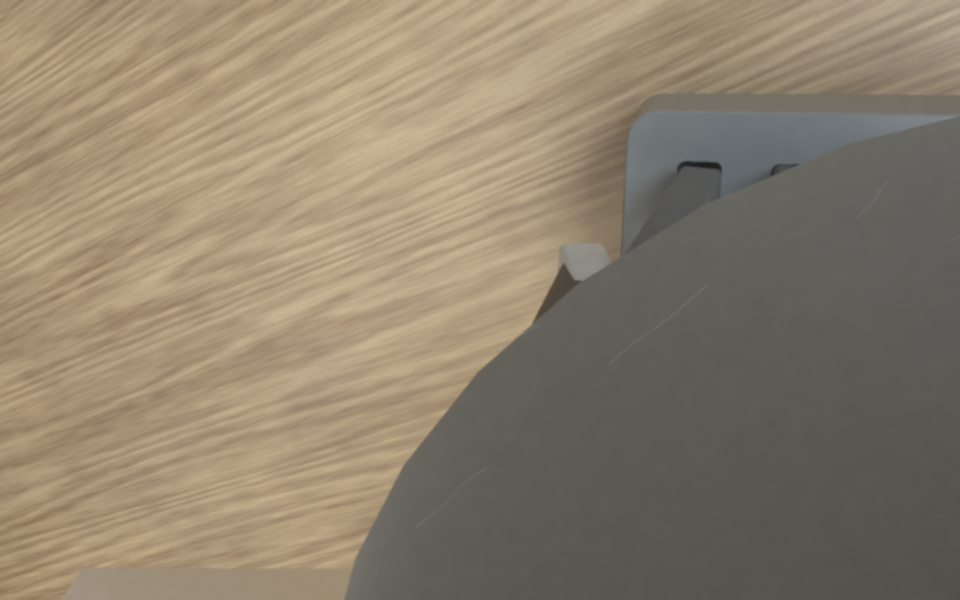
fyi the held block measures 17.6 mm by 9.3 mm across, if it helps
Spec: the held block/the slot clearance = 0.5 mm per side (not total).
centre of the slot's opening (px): (696, 199)
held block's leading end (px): (696, 204)
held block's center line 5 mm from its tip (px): (693, 210)
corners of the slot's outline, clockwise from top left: (677, 160), (722, 162), (715, 237), (671, 235)
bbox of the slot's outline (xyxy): [671, 160, 722, 237]
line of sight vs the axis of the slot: 14 deg
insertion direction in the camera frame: [0.26, -0.37, 0.89]

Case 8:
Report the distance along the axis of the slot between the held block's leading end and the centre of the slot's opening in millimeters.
Unclear from nearly end-on: about 0 to 11 mm. A look from the side would help.
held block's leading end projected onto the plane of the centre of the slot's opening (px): (696, 200)

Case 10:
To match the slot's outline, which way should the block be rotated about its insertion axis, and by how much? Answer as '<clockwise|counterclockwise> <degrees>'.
counterclockwise 2

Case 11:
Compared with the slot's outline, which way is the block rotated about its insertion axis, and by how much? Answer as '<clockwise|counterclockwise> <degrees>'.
clockwise 2

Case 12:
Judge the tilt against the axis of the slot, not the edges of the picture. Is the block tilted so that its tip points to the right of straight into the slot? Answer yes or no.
yes

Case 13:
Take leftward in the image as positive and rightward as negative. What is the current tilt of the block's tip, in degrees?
-8°
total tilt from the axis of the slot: 8 deg
